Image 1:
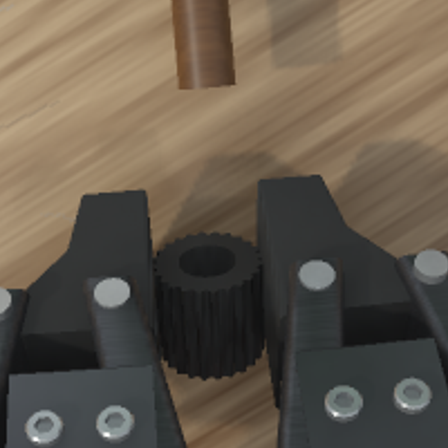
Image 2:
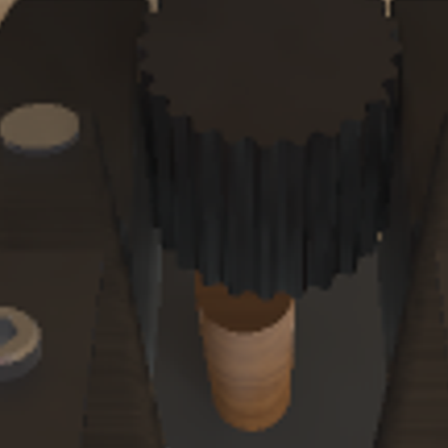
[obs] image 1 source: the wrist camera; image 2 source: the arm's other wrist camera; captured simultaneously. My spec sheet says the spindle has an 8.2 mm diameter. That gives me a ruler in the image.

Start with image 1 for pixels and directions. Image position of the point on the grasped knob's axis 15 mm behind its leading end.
(212, 342)

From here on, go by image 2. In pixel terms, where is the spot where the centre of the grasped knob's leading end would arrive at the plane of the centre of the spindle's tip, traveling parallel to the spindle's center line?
(270, 288)

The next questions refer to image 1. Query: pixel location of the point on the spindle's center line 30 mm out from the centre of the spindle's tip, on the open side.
(223, 291)

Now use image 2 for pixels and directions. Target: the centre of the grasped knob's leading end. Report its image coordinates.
(269, 202)

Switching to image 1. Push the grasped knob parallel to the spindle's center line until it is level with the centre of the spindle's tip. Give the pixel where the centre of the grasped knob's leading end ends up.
(193, 88)

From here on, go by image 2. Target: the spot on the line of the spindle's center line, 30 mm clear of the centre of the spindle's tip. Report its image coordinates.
(238, 175)

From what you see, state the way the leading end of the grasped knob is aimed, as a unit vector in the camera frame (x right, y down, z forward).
[0.00, 0.73, 0.68]

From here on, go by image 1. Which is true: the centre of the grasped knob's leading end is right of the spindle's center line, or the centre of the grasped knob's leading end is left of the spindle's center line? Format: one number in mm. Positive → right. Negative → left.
-2.0

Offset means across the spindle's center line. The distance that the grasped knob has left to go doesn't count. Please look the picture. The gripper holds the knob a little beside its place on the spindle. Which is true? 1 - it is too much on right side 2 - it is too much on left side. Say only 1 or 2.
2

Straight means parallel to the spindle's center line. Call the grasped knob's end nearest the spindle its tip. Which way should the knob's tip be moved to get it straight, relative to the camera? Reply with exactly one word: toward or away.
away

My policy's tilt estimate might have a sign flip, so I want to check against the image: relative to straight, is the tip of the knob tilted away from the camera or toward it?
The tip is tilted toward the camera.

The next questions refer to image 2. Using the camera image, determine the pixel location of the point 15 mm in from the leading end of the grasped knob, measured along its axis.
(269, 54)

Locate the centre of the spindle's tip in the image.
(245, 284)

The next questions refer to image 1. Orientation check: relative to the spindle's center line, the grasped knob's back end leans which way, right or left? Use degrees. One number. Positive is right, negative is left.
-1

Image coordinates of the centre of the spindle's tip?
(207, 86)

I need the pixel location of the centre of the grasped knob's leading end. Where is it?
(207, 260)
